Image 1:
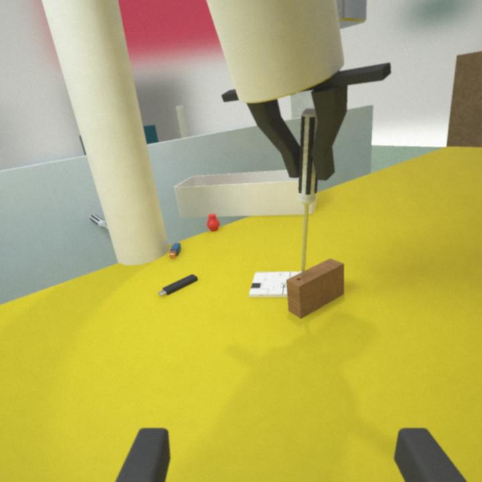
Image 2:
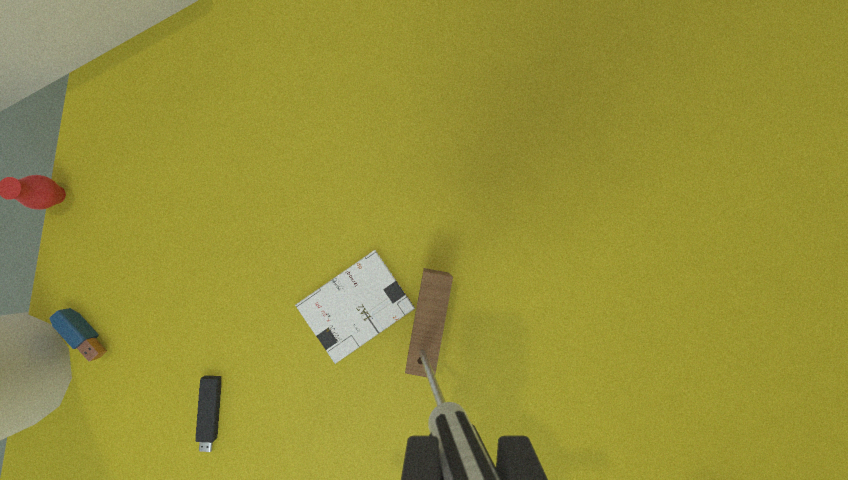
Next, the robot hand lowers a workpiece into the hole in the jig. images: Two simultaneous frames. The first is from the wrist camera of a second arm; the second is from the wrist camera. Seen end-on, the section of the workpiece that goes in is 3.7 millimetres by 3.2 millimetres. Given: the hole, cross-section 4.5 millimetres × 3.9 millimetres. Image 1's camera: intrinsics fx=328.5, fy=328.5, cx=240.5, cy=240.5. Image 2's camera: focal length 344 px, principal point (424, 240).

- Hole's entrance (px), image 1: (298, 279)
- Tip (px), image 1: (302, 275)
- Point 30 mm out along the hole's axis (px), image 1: (297, 249)
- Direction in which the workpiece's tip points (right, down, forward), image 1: [0.04, 0.87, 0.48]
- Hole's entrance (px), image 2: (421, 360)
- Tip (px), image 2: (422, 352)
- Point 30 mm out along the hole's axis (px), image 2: (420, 381)
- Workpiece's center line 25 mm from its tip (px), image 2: (428, 369)
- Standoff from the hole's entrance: 0.16 cm
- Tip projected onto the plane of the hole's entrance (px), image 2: (422, 351)
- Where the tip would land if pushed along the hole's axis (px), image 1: (302, 276)
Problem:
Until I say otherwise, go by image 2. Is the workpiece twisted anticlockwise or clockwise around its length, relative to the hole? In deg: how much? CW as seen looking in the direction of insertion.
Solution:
Can't tell exactly from this view: probably between 9 degrees clockwise and 27 degrees anticlockwise. I'd look again from closer, or from another side.
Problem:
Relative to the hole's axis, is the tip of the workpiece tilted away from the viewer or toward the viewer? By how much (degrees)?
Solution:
Toward, 1 degree
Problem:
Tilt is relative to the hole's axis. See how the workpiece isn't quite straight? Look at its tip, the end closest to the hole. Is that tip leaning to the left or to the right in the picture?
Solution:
Left
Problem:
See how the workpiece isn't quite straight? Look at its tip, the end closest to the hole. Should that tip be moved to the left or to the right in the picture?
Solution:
Right
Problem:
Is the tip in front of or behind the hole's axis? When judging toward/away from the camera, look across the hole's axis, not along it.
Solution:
In front
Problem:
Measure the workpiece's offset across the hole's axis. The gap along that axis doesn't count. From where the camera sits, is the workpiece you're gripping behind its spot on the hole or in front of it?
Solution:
In front
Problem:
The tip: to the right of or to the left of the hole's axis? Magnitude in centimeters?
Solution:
Right, 0.05 cm
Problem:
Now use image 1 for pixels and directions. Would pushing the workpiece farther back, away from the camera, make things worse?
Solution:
Yes
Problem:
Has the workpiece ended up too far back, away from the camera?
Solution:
Yes
